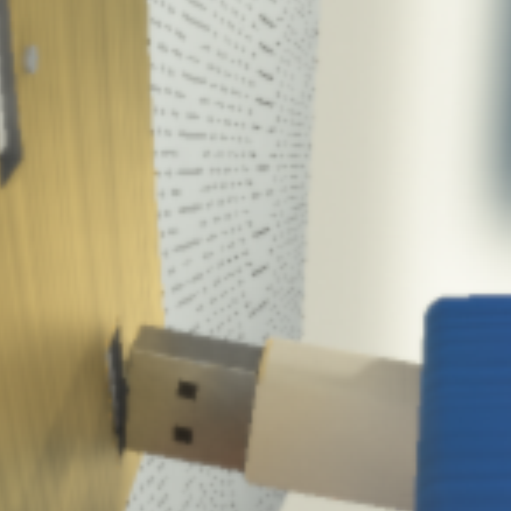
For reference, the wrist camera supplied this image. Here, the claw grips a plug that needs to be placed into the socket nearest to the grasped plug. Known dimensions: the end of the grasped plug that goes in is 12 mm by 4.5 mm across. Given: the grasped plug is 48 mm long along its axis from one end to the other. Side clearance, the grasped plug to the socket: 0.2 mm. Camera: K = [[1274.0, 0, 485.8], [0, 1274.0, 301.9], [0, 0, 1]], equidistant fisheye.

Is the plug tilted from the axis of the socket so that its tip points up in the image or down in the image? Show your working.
Tip at (130, 387)
20 mm back along its center line: (338, 426)
If it were straight, that would be at (341, 401)
The difference has a component of 25.2 px down in the image
At about 10.71 px/mm, that's 25.2 / 10.71 = 2.4 mm
Its back end leans asin(2.4 / 20) = 7° that way, so its tip points up in the image
Final answer: Up
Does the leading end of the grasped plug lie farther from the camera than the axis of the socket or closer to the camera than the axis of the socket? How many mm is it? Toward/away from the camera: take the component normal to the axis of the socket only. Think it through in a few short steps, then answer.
Tip at (130, 387), socket at (118, 392)
Gap along the axis ≈ 1.0 mm
Pushed straight in, it lands at (120, 386)
Its miss has a component of 2.0 px farther from the camera
Scale that way ≈ 2.47 px/mm
Offset = 2.0 / 2.47 = 0.8 mm
Final answer: Farther, 0.8 mm
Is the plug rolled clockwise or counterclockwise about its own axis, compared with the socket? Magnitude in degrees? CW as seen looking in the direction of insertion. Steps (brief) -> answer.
Across its tip, its midline runs from (127, 436) to (134, 335)
Matched to the socket, that would run from (127, 436) to (134, 335)
So it's rolled about 0°
Final answer: 0°
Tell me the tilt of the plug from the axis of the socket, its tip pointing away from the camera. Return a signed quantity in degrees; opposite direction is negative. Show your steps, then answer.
If it were straight, the plug would be seen about 77° from end-on
It's seen about 81° from end-on
Its back end leans 81 - 77 = 4° farther from the camera, so its tip points closer to the camera
Final answer: -4
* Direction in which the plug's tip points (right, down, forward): [-0.98, -0.18, -0.11]
